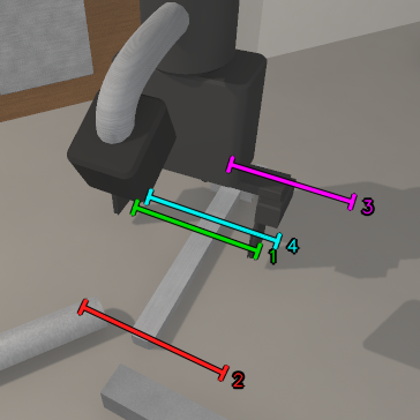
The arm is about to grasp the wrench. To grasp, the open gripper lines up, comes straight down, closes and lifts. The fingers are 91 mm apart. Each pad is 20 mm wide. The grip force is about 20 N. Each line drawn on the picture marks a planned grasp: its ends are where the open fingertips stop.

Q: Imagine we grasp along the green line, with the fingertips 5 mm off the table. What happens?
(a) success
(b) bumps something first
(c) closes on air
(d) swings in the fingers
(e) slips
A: a
